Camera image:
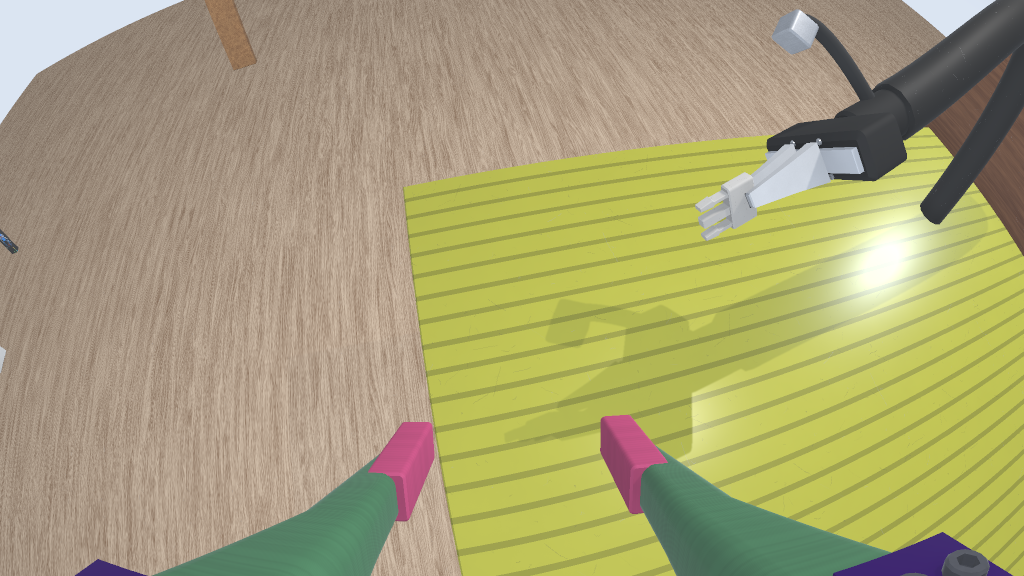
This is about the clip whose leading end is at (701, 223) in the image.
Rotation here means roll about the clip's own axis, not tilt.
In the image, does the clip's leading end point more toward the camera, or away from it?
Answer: Toward

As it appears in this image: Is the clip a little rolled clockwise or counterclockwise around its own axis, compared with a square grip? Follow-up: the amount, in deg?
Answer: Clockwise, 26°

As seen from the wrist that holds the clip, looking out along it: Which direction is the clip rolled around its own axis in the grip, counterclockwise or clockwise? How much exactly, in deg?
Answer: Counterclockwise, 26°

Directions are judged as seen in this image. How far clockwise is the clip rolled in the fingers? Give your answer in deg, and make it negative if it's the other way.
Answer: 26

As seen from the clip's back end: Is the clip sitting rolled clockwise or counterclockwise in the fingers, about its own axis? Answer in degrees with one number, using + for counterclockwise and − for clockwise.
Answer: 26
